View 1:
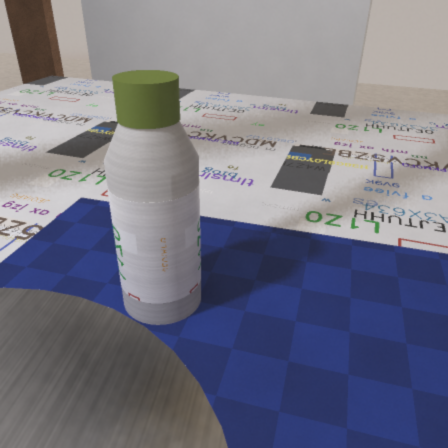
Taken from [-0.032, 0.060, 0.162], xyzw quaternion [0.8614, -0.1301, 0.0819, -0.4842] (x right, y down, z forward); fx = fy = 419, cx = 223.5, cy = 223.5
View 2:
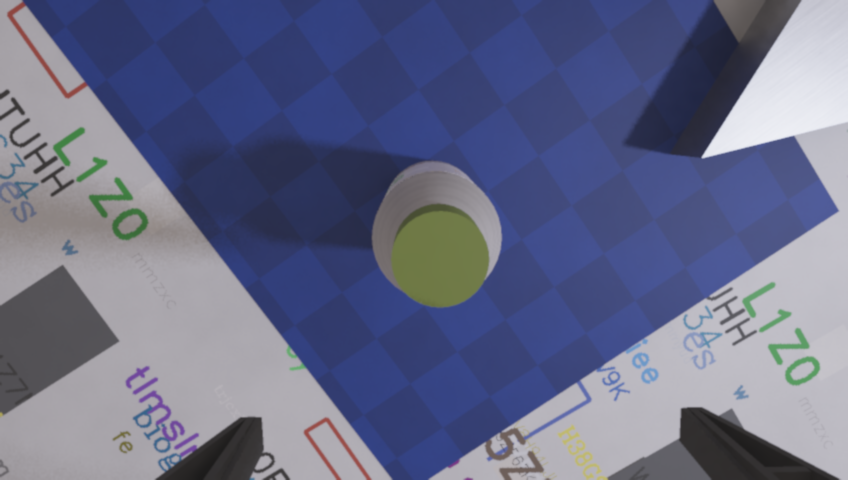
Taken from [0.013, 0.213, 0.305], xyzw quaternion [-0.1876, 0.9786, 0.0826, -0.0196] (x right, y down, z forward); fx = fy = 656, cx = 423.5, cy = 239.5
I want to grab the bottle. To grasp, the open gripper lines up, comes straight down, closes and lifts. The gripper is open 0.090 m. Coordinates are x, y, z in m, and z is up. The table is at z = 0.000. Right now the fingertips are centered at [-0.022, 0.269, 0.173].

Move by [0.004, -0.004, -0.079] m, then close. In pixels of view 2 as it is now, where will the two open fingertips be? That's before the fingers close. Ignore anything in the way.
[311, 308] and [580, 302]

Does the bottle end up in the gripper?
No.

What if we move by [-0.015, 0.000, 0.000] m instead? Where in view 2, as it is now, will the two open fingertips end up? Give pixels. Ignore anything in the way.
[330, 457] and [742, 448]

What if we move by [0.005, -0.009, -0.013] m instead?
[268, 367] and [654, 359]
